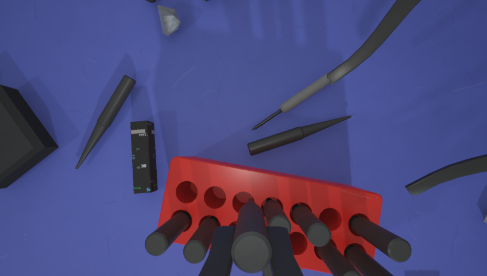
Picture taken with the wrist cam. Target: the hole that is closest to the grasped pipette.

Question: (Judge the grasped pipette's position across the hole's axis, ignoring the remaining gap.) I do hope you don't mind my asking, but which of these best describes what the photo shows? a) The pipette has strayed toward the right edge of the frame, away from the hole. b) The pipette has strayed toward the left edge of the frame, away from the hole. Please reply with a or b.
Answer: a
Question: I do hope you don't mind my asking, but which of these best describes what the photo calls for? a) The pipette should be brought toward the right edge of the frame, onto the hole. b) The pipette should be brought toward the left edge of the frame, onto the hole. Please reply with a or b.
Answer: b
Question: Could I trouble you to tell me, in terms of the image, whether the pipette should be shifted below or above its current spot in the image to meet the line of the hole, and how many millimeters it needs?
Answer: Below, 4.6 mm
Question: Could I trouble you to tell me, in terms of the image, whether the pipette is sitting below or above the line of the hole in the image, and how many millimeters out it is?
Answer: Above, 4.6 mm
